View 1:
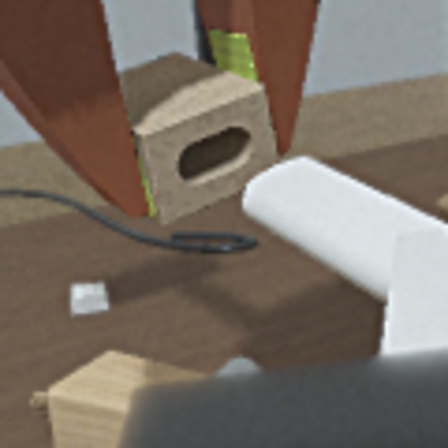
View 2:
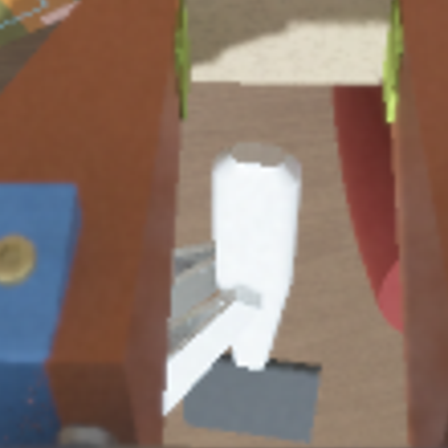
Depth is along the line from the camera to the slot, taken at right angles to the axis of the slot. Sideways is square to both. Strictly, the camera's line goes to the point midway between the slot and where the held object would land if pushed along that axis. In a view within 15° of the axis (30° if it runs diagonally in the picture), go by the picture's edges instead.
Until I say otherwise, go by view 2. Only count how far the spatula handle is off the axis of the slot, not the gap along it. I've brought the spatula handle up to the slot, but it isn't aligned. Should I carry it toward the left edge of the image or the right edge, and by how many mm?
The right edge, 4.2 mm

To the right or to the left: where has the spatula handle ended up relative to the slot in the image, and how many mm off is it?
To the left, 4.2 mm

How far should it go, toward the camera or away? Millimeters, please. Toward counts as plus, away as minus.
-4.5 mm

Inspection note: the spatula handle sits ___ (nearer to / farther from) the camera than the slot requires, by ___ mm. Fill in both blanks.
Nearer to, 4.5 mm
